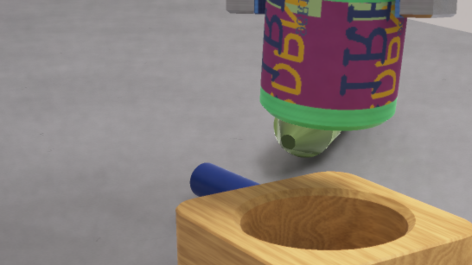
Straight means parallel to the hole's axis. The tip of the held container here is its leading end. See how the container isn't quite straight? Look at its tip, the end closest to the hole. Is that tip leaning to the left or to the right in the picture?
Left

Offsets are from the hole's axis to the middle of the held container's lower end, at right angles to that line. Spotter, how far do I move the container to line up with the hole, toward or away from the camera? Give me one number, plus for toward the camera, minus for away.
+21 mm

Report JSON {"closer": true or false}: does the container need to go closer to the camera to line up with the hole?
{"closer": true}

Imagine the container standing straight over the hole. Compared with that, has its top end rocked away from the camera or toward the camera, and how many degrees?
Toward the camera, 4 degrees.

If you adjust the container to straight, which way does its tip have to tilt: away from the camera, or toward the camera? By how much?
Toward the camera, 4 degrees
